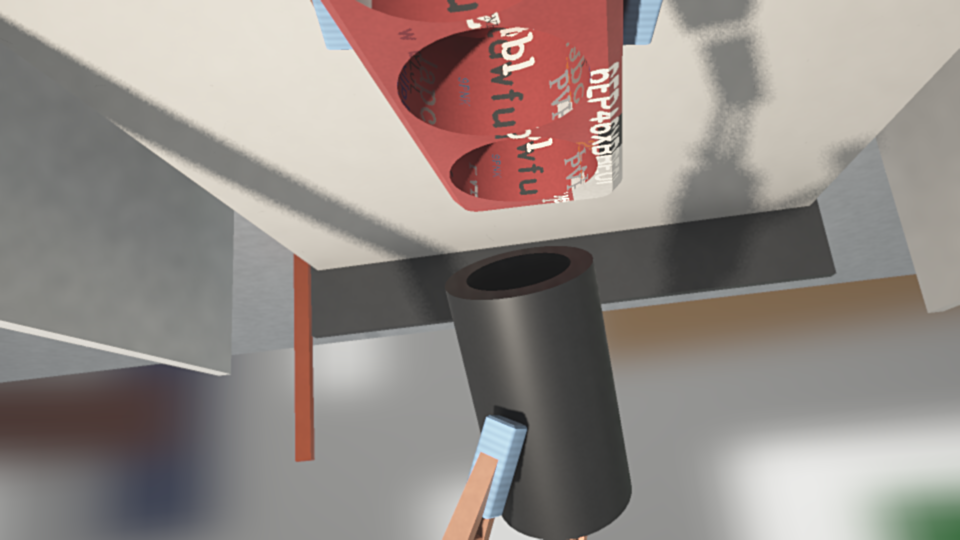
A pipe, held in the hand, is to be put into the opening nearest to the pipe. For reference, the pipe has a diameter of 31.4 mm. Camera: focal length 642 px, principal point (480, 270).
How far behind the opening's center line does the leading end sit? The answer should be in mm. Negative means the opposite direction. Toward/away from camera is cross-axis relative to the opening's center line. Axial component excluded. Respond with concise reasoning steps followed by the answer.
Leading end at (518, 270), opening at (523, 172)
Gap along the axis ≈ 21.2 mm
Pushed straight in, it lands at (512, 177)
Its miss has a component of 3.6 px away from the viewer
Scale that way ≈ 1.94 px/mm
Offset = 3.6 / 1.94 = 1.9 mm
So: 1.9
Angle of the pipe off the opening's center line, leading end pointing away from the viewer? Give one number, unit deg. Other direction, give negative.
-34
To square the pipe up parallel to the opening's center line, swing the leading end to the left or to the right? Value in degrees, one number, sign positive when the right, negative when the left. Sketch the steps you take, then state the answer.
Leading end at (518, 270)
50 mm back along its center line: (559, 472)
If it were straight, that would be at (534, 527)
The difference has a component of 30.8 px to the right
At about 4.81 px/mm, that's 30.8 / 4.81 = 6.4 mm
Its rear end leans asin(6.4 / 50) = 7° that way, so its leading end points to the left
So: 7
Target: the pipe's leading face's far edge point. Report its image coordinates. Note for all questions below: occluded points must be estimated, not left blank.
(511, 251)
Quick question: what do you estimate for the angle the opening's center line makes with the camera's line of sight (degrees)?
65
